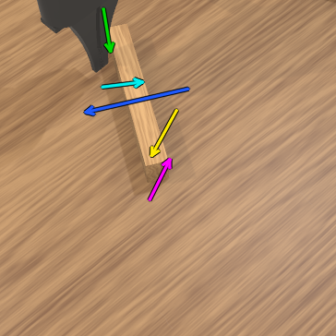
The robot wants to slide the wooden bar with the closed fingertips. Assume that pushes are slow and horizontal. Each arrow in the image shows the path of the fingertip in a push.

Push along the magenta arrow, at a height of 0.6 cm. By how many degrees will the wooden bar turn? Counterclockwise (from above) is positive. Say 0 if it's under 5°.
11
